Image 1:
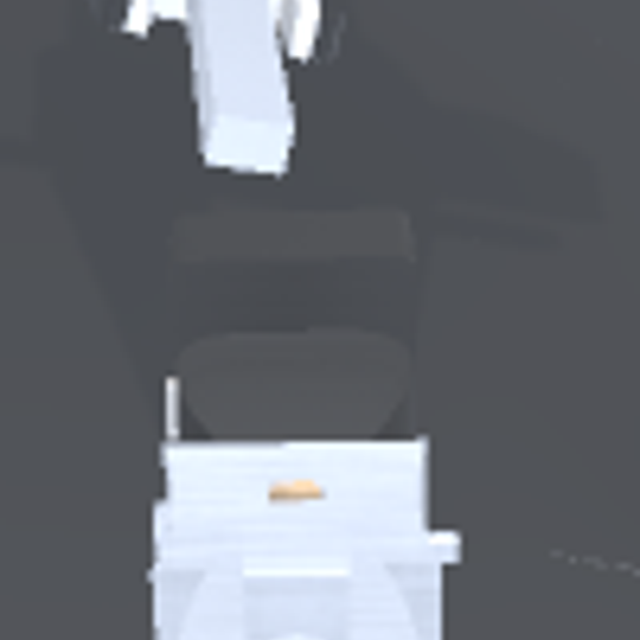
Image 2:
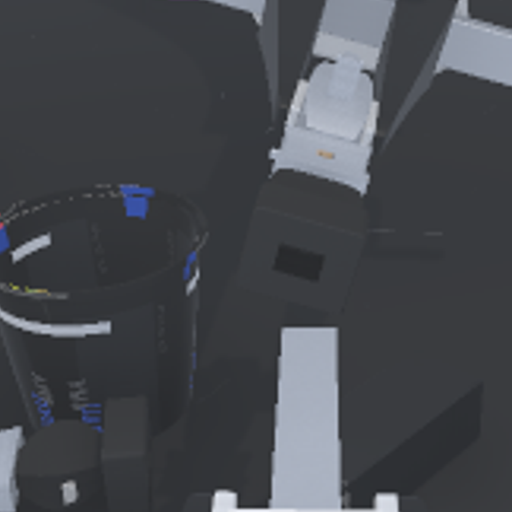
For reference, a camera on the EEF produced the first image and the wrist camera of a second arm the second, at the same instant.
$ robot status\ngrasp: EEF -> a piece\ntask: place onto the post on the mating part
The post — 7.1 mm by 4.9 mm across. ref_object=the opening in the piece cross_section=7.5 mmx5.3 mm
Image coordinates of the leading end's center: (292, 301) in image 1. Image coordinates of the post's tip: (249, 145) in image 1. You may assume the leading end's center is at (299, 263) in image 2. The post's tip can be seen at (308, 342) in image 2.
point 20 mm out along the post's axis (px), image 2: (310, 268)
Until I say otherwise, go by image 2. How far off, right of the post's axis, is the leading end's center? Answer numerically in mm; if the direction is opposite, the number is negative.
-1.8
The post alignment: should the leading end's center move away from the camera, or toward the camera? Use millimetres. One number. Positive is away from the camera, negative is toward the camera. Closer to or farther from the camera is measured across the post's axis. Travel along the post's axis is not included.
-0.8
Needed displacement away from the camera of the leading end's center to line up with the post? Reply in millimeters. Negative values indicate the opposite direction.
-0.8
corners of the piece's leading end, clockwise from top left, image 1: (171, 212), (409, 206), (408, 385), (181, 391)
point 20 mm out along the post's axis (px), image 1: (269, 269)
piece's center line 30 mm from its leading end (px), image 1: (296, 528)
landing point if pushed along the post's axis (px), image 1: (267, 155)
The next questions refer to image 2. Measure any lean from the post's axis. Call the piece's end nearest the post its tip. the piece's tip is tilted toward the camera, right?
no
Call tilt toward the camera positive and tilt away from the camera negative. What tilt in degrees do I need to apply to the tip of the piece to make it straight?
+4°
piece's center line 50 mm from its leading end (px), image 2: (330, 127)
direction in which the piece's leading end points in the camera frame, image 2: [-0.11, 0.49, -0.87]
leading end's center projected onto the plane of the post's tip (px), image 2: (295, 347)
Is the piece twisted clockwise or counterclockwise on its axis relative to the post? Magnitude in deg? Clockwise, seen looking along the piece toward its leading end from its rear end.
counterclockwise, 14 degrees
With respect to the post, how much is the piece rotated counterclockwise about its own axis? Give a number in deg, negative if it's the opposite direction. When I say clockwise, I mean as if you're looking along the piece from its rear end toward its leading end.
14
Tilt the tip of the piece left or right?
Right
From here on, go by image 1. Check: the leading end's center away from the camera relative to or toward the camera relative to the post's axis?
away
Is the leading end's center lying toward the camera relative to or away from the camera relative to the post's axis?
away
